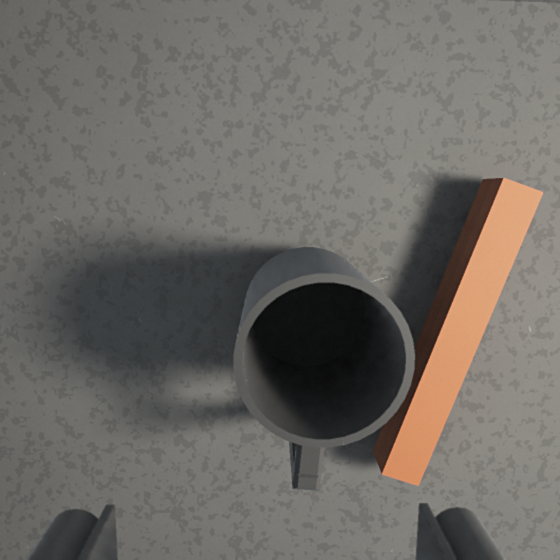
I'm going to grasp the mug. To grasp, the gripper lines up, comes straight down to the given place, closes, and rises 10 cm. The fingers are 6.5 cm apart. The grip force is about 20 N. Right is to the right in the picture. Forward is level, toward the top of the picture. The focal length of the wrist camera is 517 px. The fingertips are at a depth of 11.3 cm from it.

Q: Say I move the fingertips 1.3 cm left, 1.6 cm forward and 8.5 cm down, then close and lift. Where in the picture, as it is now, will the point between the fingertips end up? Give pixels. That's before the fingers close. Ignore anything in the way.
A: (234, 351)

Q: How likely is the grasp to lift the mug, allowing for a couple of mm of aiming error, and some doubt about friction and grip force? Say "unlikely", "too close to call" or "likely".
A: unlikely

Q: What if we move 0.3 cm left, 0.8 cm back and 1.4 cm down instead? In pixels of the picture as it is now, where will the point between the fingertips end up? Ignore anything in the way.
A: (255, 532)

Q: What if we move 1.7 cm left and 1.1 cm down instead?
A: (197, 510)

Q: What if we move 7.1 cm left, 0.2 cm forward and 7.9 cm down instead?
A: (72, 393)

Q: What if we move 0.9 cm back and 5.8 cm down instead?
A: (268, 448)

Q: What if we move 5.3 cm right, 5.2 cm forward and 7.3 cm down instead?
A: (423, 258)
